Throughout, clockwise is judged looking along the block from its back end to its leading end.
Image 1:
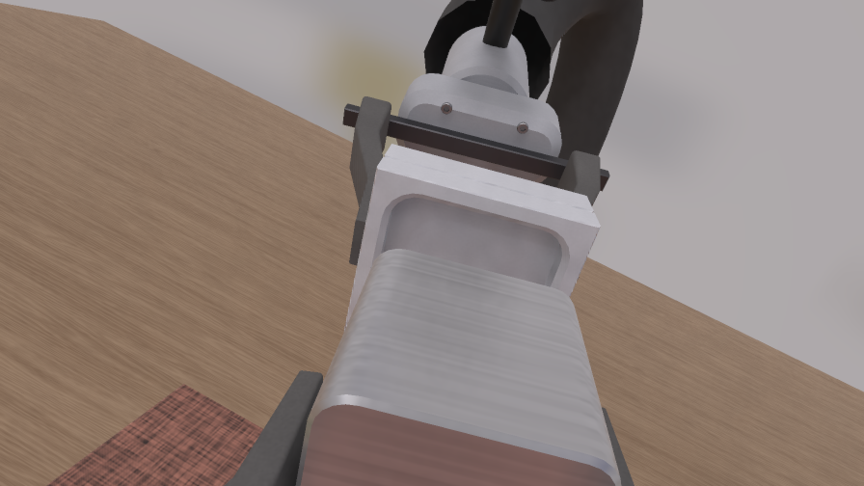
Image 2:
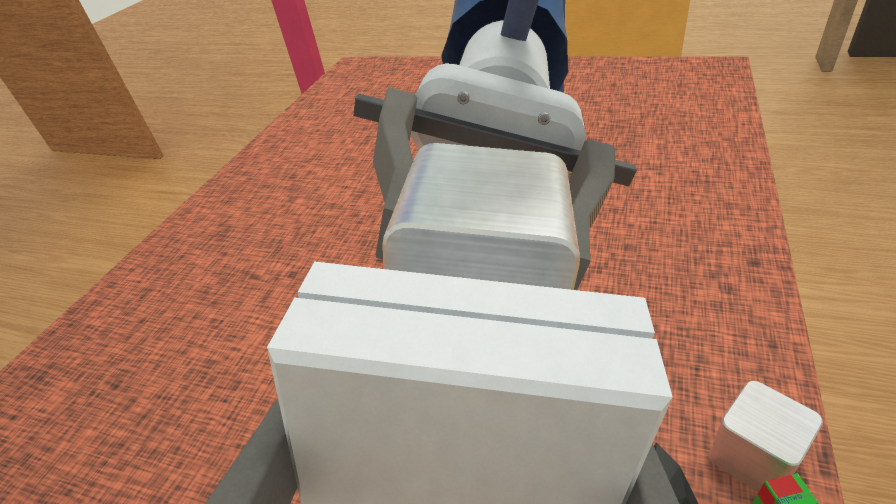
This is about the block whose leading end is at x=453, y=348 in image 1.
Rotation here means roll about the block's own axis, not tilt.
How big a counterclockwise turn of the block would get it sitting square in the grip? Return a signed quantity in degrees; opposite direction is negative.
10

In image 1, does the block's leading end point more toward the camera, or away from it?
away
